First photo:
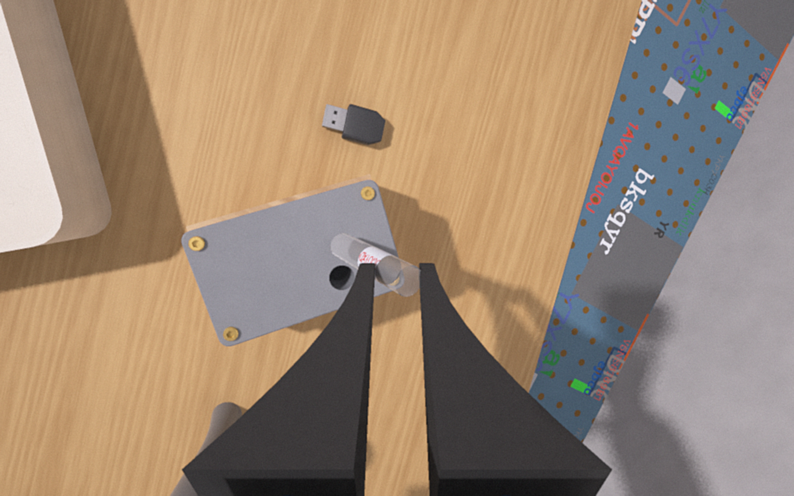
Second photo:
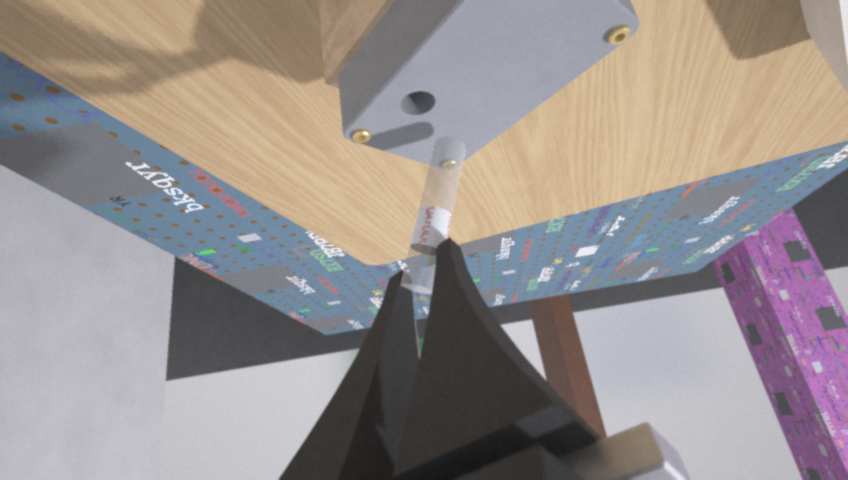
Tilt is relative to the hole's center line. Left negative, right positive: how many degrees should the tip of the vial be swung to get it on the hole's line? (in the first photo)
20°
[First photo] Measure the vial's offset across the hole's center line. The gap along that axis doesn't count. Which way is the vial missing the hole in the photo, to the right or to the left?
It's missing it to the left.
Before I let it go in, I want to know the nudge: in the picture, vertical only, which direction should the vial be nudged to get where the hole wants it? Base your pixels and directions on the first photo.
Down
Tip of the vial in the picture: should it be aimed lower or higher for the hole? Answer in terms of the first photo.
lower
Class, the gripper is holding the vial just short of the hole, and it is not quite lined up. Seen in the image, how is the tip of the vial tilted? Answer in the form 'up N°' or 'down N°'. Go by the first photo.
up 8°
